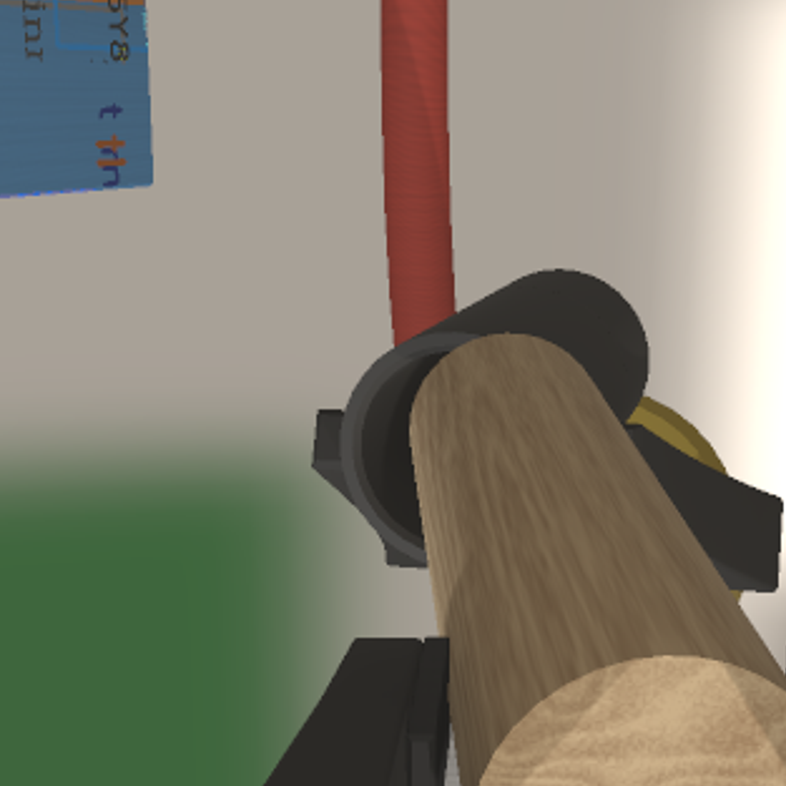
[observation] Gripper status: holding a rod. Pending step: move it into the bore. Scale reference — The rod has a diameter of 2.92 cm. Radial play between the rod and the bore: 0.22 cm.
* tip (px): x=507, y=429
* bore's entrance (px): x=455, y=453
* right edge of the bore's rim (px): x=555, y=459
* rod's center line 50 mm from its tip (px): x=549, y=541
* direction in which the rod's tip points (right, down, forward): [-0.09, -0.32, 0.94]
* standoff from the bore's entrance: 18 mm
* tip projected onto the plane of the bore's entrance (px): x=531, y=405
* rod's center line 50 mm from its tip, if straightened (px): x=415, y=517
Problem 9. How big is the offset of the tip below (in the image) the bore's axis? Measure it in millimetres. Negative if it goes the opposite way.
-9
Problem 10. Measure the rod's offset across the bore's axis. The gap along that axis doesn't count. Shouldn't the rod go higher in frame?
No
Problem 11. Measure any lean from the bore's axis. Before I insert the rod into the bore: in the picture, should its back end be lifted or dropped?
Lifted
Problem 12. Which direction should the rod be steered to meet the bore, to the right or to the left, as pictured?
It should be steered to the left.
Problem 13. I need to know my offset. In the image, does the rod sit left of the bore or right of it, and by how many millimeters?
Right of it, 13 mm
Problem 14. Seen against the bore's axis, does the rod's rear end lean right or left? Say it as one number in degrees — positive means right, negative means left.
18
